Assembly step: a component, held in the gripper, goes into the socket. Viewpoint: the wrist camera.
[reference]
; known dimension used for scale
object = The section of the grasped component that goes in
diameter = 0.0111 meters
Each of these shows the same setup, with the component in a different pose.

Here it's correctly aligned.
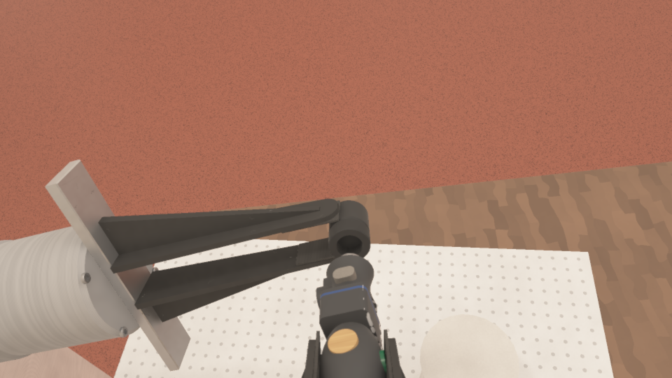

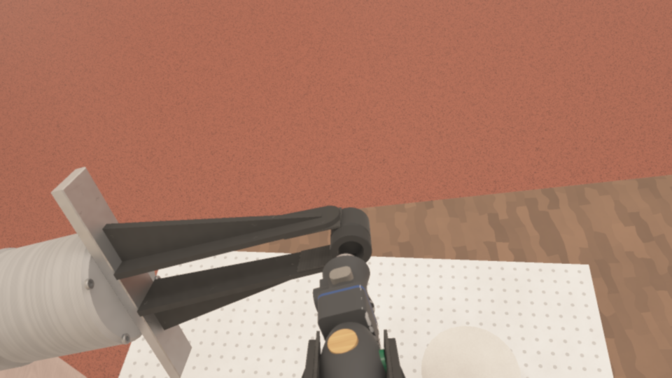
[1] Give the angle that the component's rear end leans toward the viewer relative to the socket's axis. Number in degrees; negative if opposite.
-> -2
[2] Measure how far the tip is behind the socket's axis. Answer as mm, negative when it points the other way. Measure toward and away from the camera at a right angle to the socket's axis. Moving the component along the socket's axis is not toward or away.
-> -2.8
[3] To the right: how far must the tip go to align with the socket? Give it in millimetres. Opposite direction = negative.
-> 2.4
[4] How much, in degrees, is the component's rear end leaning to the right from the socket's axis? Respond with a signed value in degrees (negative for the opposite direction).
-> 2
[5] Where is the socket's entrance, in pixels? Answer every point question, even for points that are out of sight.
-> (351, 252)
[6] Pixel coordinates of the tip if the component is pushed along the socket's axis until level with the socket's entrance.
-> (345, 246)

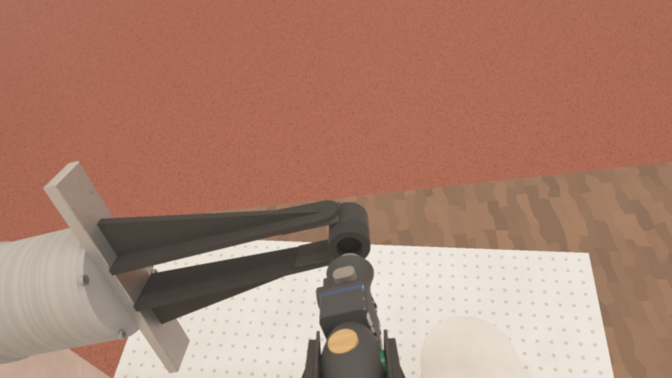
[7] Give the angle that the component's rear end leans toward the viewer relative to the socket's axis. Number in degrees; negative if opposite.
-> 0
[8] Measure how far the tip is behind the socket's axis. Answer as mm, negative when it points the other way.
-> 0.0
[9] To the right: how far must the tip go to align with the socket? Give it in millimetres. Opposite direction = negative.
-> -0.1
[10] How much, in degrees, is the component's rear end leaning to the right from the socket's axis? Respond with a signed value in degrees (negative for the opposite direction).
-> 0
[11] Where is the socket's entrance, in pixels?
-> (349, 248)
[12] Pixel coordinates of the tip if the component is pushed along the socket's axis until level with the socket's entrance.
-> (349, 248)

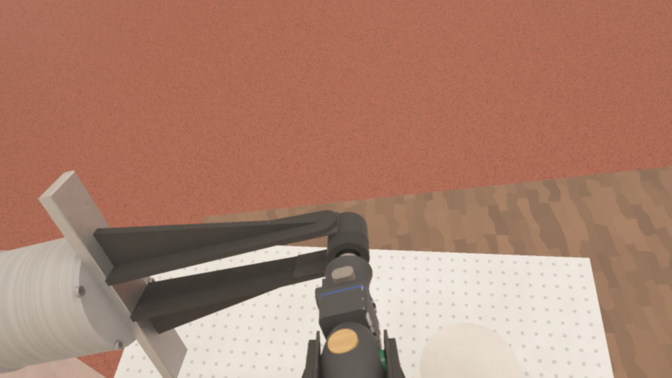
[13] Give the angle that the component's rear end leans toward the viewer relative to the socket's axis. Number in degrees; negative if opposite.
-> 0
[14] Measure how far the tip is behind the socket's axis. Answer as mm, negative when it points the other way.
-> -2.2
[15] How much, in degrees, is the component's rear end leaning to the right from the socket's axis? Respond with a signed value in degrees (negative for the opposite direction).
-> 1
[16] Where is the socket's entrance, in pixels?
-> (348, 259)
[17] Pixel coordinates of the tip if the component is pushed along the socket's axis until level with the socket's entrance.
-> (348, 255)

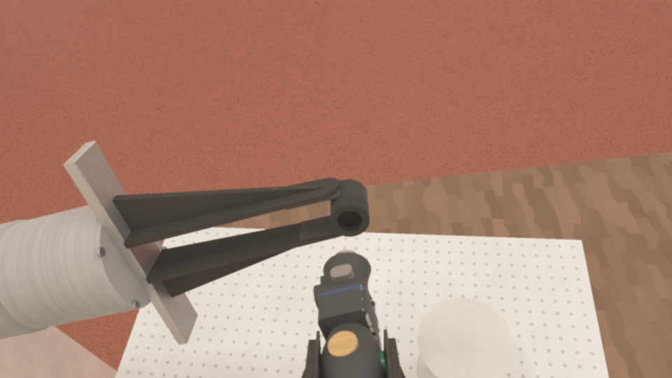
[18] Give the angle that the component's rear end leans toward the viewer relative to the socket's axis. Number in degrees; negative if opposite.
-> -3
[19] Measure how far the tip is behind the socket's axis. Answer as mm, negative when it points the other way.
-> -0.7
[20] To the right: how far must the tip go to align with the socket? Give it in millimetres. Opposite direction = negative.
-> 1.7
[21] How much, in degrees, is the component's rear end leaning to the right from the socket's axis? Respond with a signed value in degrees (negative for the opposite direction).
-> 1
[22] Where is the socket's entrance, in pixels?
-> (349, 221)
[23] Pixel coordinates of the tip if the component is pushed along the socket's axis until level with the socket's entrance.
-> (345, 220)
